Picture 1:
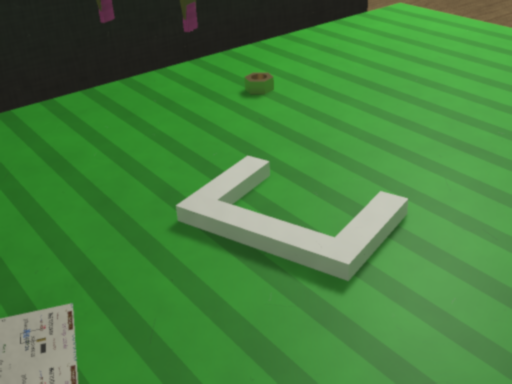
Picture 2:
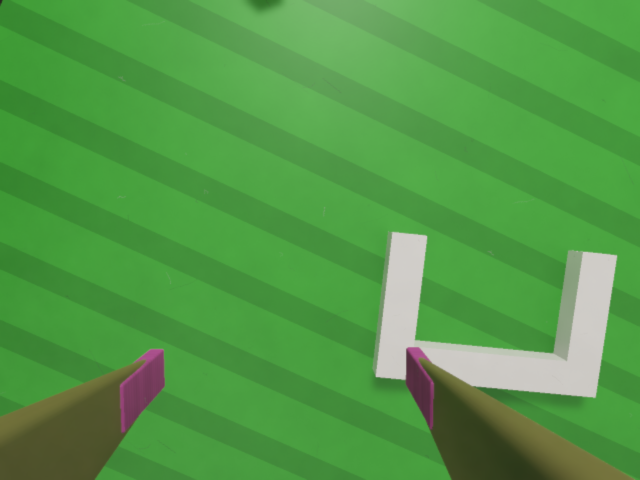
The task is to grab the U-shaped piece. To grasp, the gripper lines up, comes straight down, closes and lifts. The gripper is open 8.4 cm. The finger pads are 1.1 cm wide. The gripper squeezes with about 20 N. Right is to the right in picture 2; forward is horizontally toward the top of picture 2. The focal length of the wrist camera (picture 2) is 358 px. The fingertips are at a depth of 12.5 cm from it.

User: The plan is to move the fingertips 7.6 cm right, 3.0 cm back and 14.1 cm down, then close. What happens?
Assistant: It's held firmly, and lifts cleanly.

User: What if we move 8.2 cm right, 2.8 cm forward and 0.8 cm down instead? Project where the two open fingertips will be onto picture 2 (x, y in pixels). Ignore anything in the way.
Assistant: (394, 283) and (618, 282)

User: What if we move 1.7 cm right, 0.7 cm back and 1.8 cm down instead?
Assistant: (226, 366) and (435, 365)
